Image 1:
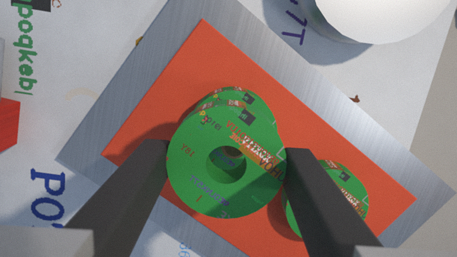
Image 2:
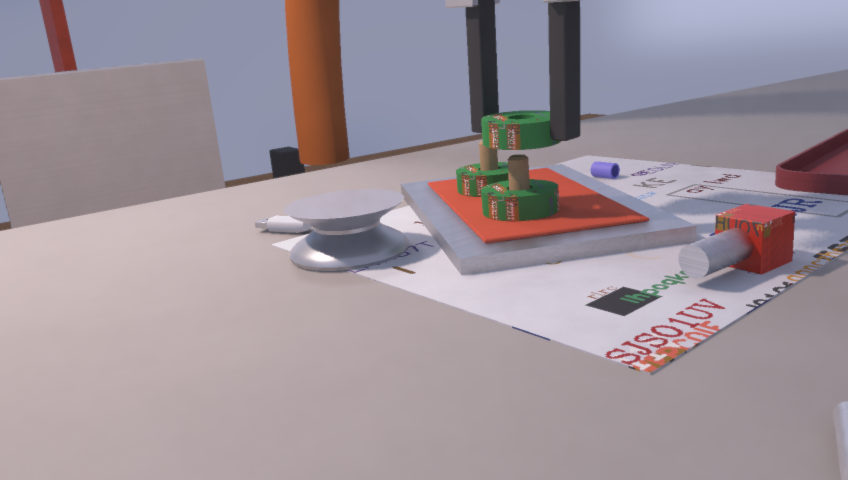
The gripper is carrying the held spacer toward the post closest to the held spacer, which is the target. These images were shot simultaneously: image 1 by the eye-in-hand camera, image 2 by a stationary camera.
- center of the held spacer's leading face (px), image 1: (226, 152)
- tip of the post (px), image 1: (234, 147)
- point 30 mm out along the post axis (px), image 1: (237, 171)
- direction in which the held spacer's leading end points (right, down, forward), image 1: [0.01, -0.25, 0.97]
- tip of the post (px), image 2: (517, 155)
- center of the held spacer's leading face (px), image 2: (521, 141)
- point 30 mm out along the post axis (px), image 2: (515, 109)
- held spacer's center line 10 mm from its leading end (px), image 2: (521, 126)
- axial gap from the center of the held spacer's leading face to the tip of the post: 9.3 mm
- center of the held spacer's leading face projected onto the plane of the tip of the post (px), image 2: (522, 156)
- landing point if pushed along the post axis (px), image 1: (226, 146)
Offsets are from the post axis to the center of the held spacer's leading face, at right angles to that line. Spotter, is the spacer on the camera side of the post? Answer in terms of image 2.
Yes
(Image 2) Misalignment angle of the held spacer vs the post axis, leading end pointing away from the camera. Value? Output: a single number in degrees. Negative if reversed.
2
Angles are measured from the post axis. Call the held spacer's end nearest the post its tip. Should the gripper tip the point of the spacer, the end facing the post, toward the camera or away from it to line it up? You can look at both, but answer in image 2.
Toward the camera
